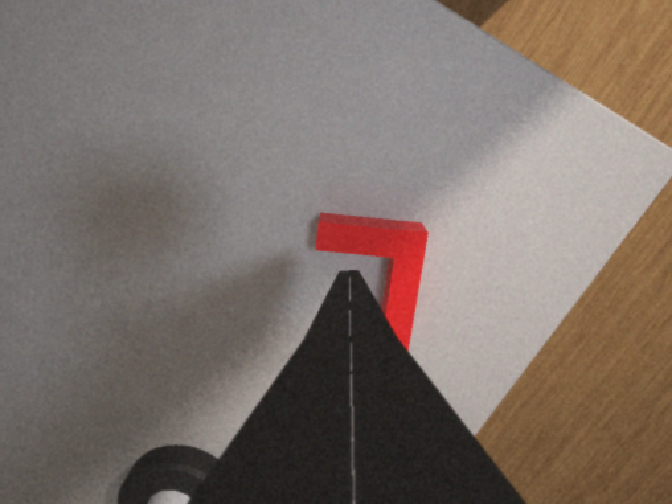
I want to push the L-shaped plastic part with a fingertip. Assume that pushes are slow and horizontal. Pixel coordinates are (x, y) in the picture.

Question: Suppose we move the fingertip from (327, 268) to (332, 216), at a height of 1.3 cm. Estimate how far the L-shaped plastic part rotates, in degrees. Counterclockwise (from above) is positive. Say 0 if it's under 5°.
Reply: -29
